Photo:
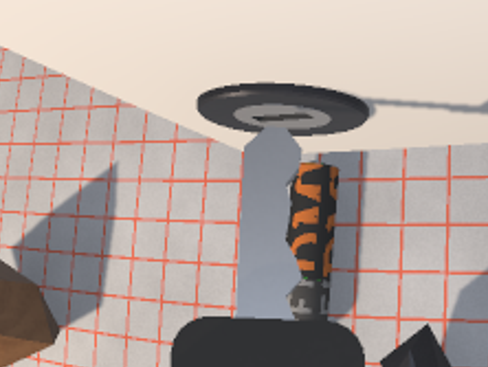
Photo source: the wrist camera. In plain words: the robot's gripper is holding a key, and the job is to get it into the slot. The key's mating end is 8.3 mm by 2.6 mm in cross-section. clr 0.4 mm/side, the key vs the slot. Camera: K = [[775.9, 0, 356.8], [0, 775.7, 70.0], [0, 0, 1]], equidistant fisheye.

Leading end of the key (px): (276, 130)
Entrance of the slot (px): (282, 117)
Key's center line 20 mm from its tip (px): (270, 275)
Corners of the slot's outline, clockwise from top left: (250, 116), (305, 112), (315, 118), (260, 121)
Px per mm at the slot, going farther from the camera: 1.6
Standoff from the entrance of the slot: 3.8 mm
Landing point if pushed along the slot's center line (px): (277, 103)
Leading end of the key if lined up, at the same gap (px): (281, 142)
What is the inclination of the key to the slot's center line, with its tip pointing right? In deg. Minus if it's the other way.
-0.4
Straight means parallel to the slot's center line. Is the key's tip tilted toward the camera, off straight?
No.
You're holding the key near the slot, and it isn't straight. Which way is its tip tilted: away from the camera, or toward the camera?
away
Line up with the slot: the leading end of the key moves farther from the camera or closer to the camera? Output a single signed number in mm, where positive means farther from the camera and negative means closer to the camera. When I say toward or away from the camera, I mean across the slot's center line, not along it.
7.7
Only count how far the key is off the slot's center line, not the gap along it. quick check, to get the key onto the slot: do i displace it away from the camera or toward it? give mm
away from the camera, 7.7 mm
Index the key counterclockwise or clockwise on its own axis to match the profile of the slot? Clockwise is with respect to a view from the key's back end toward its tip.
Counterclockwise
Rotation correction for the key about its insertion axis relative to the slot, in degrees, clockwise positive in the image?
-27.0
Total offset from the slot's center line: 7.8 mm
